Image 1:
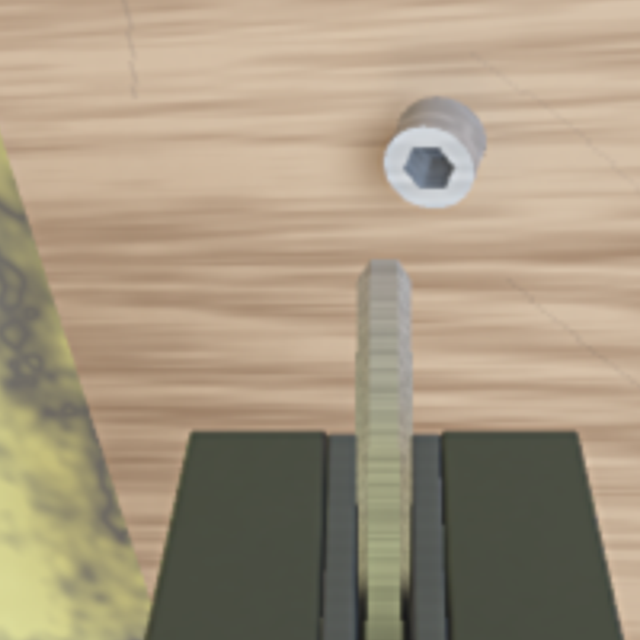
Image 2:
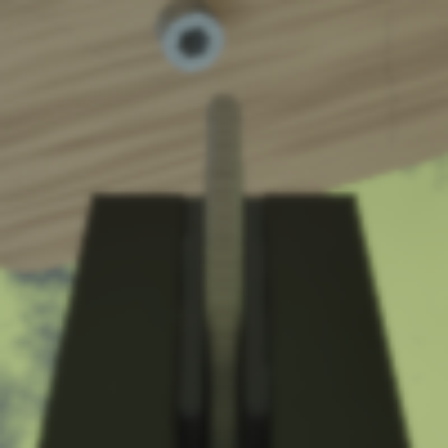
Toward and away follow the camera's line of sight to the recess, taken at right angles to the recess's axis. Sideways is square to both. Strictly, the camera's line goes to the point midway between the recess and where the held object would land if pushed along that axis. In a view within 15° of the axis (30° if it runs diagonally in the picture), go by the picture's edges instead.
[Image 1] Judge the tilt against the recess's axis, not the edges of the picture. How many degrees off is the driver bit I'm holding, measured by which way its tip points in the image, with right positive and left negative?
-11.5°

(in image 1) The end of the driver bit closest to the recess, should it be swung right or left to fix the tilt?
It should be swung right.

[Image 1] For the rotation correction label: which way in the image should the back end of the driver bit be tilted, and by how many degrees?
Left, 11.5°

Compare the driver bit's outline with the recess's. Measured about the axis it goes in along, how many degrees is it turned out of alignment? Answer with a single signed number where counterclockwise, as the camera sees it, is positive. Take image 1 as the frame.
-9.8 degrees

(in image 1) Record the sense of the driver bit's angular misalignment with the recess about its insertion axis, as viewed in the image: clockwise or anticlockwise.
clockwise

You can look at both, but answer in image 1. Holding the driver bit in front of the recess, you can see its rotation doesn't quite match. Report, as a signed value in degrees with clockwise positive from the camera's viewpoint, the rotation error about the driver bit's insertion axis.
+9.8 degrees

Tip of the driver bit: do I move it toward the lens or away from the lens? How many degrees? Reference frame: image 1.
Toward the lens, 7.0°
